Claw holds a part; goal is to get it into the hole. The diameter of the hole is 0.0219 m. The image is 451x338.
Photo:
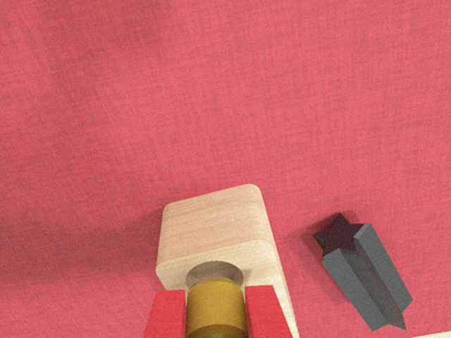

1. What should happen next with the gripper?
It's lined up and straight, so push it straight in.
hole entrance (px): (214, 280)
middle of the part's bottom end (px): (215, 290)
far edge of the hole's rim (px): (215, 298)
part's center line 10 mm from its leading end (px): (216, 315)
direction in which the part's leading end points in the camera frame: [-0.06, -0.57, 0.82]
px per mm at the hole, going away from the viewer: 1.7
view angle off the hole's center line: 52°
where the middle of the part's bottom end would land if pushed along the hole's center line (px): (214, 280)
